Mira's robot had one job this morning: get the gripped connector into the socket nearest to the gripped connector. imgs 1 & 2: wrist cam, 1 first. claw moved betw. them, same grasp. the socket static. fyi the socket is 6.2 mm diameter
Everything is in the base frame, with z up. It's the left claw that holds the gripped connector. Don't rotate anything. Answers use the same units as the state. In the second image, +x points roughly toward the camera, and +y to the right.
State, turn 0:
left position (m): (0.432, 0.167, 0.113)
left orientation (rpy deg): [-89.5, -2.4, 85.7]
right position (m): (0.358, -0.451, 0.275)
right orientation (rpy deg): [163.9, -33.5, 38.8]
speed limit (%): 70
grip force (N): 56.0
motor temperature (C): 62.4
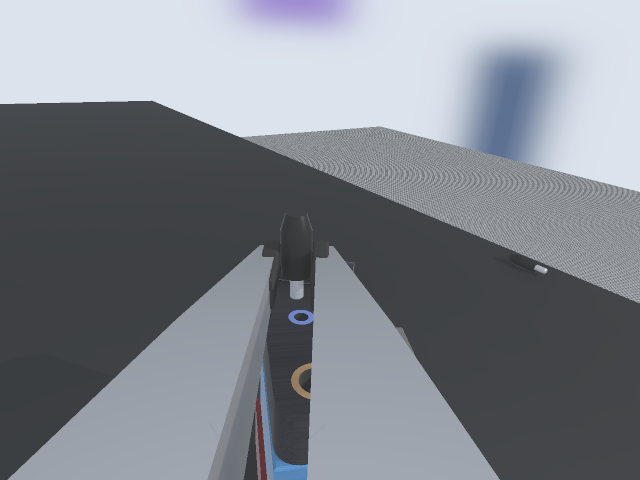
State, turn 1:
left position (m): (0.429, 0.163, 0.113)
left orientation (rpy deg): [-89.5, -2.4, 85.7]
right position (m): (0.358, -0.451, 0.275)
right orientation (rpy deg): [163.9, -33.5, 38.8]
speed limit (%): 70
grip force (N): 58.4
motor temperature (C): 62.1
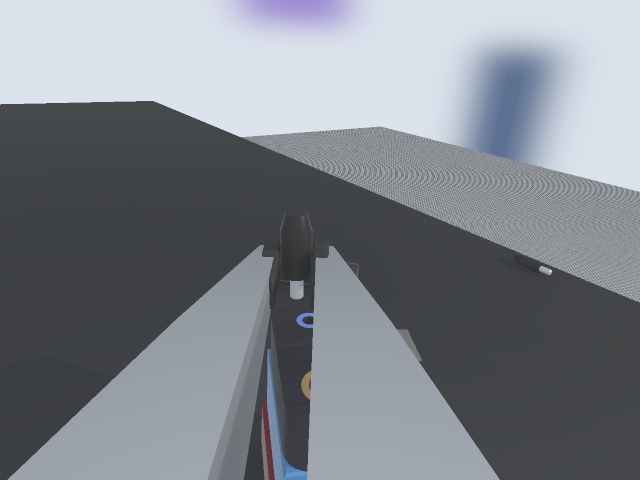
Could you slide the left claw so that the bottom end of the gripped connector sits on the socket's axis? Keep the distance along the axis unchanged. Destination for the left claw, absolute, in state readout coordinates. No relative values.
(0.430, 0.169, 0.113)
